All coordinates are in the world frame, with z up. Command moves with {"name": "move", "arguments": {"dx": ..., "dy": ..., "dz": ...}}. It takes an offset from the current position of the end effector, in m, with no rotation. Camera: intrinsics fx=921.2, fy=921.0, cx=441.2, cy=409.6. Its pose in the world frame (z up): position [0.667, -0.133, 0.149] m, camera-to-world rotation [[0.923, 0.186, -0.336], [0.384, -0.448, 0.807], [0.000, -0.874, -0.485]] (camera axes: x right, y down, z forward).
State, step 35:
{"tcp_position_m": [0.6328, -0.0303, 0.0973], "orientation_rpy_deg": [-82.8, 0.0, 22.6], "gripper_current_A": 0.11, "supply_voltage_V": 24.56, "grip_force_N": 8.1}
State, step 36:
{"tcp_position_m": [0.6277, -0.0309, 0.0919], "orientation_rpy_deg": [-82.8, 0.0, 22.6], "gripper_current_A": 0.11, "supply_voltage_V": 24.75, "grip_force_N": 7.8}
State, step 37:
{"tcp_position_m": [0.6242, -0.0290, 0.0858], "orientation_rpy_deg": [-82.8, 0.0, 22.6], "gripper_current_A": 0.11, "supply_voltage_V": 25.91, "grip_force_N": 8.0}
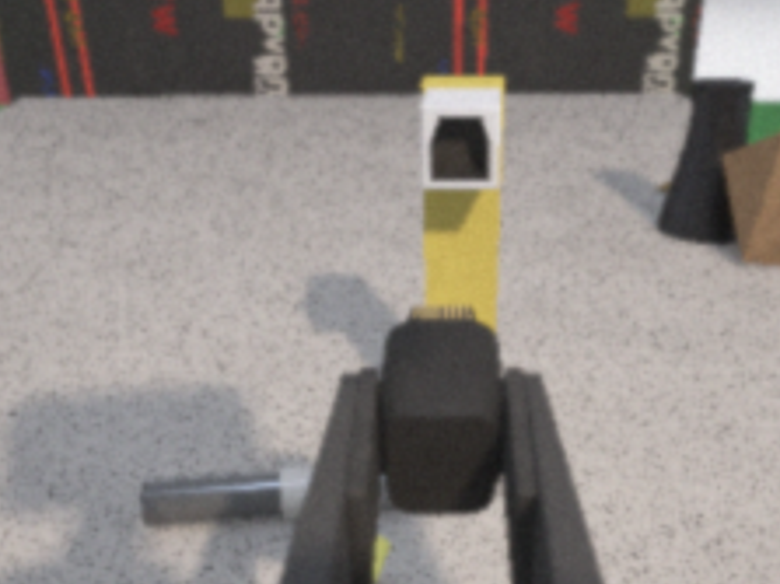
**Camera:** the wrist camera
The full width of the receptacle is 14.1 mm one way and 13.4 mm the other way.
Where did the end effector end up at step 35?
[0.6328, -0.0303, 0.0973]
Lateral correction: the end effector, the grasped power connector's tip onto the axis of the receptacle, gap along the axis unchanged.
{"name": "move", "arguments": {"dx": 0.0004, "dy": 0.0001, "dz": 0.0089}}
